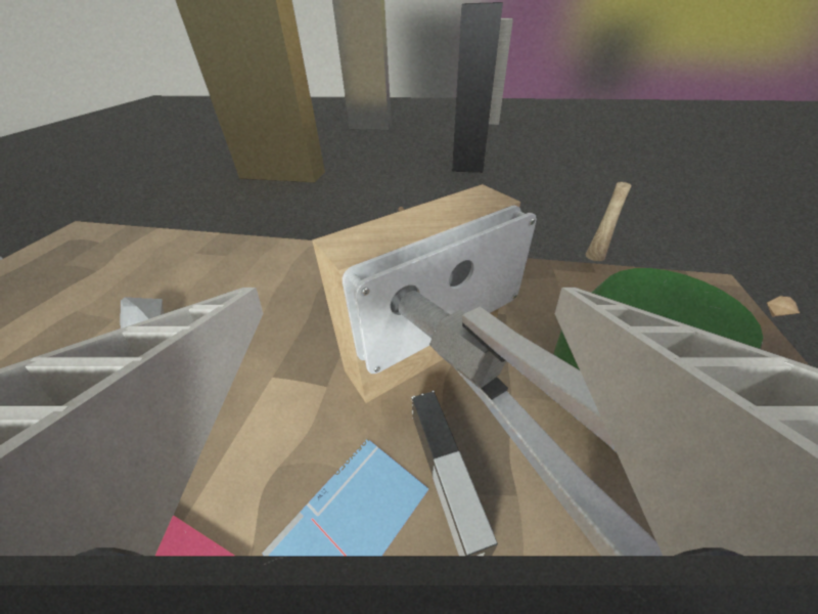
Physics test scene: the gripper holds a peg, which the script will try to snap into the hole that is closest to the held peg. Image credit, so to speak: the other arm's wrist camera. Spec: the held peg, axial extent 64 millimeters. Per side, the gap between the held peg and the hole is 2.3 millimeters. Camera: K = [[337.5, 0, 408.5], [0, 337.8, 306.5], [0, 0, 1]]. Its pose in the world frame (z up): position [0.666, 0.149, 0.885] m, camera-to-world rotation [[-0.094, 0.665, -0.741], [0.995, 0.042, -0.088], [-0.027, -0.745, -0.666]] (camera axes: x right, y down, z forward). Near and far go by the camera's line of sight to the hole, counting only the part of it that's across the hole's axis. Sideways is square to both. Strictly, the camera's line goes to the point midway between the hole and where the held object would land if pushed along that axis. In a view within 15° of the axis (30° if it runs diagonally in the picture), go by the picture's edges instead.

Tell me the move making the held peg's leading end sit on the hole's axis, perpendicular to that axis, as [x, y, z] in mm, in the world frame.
[0.4, -0.5, 0.4]
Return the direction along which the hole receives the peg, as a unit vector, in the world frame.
[-0.77, -0.63, 0.00]
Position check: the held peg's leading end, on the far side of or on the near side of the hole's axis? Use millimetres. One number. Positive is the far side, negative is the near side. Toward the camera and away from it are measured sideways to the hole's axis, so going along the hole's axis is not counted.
0.7
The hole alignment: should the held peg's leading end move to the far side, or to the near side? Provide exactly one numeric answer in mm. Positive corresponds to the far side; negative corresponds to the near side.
-0.7
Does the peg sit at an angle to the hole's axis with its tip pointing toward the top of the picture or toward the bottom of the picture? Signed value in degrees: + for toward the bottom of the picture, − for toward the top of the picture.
5
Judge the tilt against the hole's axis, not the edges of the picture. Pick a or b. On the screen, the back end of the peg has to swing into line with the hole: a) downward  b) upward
a
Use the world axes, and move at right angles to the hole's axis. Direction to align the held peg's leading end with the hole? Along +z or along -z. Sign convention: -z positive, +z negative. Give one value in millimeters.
-0.4
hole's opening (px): [405, 300]
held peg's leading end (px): [408, 302]
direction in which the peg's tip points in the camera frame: [-0.60, -0.46, 0.65]
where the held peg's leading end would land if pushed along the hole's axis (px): [406, 300]
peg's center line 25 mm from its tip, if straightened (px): [434, 327]
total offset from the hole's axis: 0.8 mm
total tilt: 6°
